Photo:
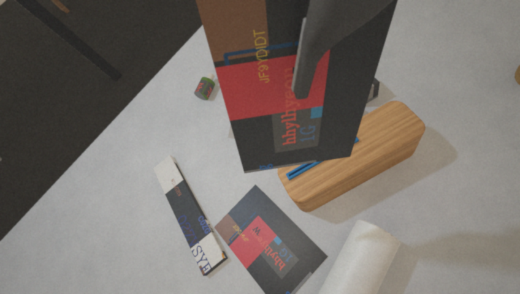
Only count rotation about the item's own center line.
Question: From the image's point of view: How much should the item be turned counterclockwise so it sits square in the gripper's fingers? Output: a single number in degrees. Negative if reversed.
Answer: 2
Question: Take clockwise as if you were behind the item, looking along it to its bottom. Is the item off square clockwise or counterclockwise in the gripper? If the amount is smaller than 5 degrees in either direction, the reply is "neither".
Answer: neither
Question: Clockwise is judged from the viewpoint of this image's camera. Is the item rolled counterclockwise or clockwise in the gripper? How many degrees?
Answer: clockwise, 2 degrees
